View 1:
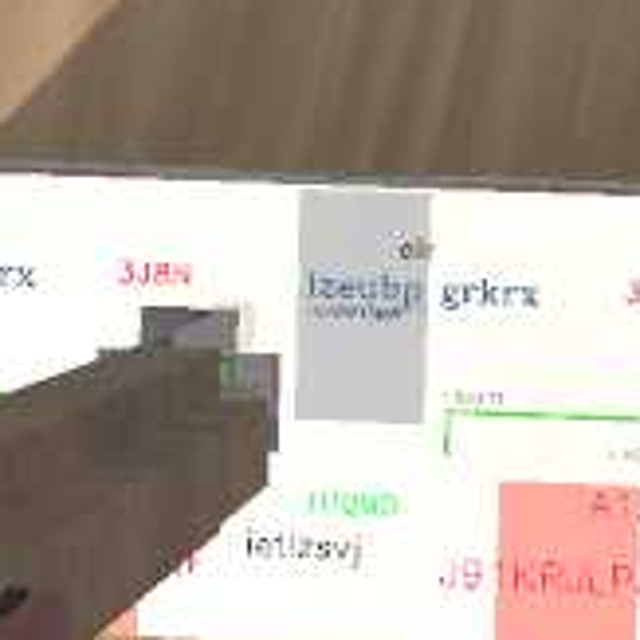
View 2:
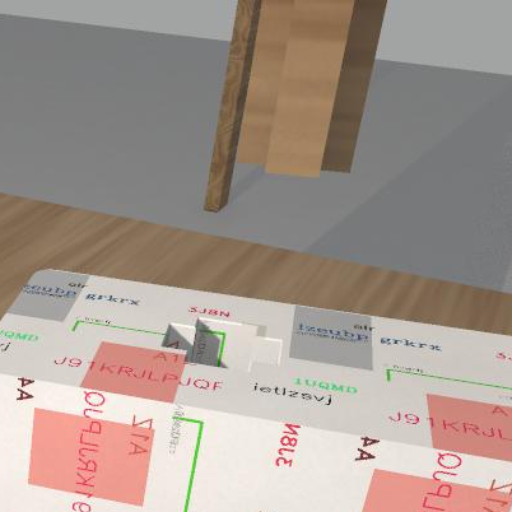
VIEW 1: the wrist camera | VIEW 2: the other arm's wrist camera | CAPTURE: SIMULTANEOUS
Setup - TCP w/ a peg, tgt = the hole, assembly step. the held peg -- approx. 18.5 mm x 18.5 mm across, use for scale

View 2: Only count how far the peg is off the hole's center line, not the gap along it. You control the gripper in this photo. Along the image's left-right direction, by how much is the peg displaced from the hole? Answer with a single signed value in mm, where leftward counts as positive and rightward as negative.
-6.0 mm
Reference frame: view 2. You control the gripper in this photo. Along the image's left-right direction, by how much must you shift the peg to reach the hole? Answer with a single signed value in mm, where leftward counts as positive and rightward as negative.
+6.0 mm
